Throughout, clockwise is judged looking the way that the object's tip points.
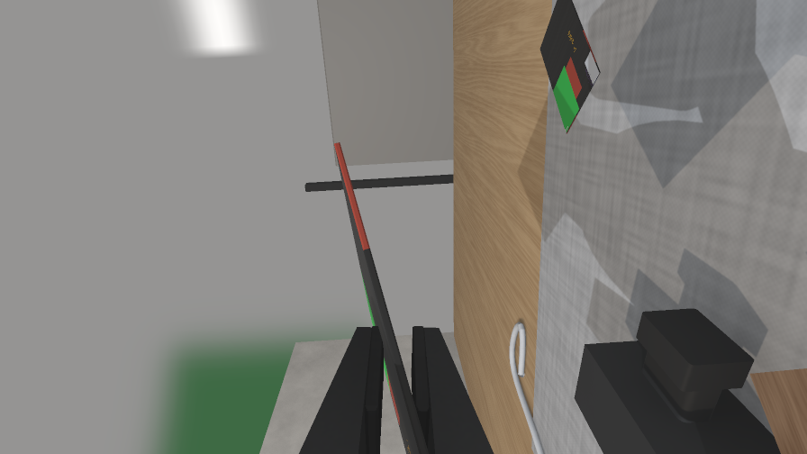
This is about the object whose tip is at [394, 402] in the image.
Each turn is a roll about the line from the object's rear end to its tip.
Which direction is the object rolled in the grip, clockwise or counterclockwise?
Counterclockwise
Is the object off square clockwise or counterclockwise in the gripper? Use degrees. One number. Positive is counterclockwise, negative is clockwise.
17
